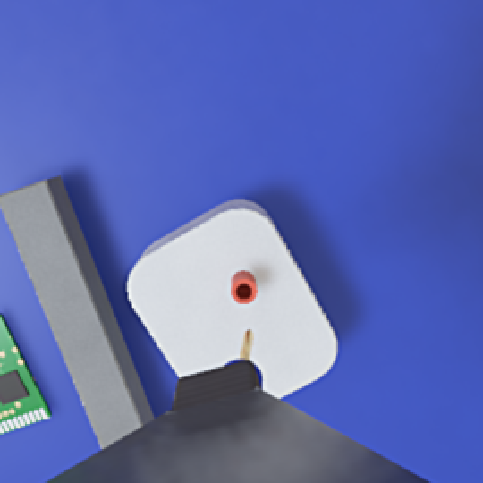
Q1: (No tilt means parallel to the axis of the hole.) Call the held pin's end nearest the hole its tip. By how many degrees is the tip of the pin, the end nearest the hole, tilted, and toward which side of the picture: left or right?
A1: 6° to the right
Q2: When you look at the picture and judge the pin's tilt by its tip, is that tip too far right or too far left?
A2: The tip is too far right.
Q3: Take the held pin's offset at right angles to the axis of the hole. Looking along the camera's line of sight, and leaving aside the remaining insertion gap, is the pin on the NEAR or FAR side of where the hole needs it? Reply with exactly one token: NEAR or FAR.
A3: FAR
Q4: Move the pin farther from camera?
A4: No
